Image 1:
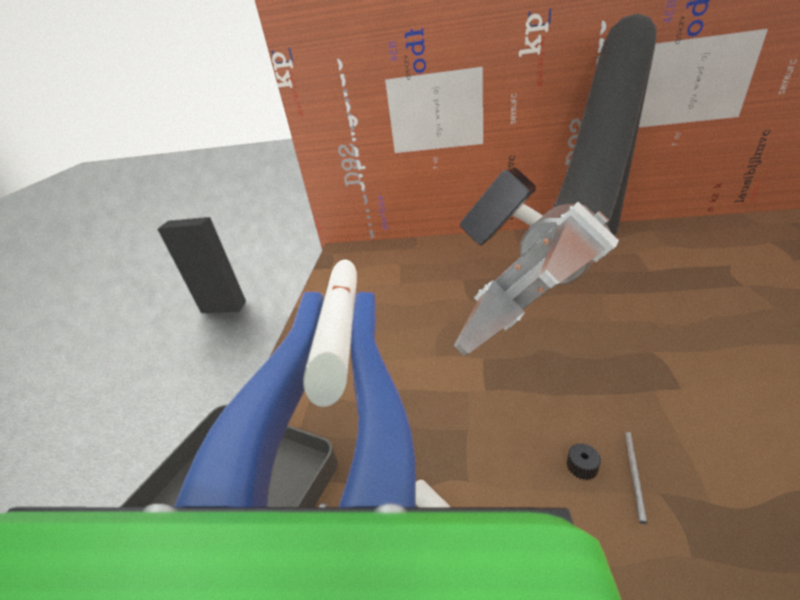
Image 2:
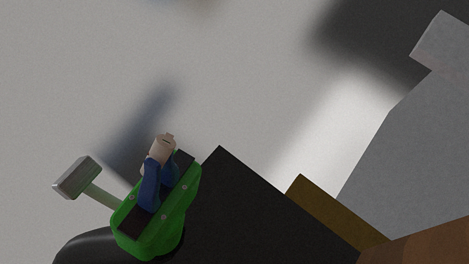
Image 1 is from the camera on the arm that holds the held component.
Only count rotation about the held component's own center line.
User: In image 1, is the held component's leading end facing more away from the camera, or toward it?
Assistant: Away
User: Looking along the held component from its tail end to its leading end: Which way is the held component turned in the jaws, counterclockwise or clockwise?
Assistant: Clockwise
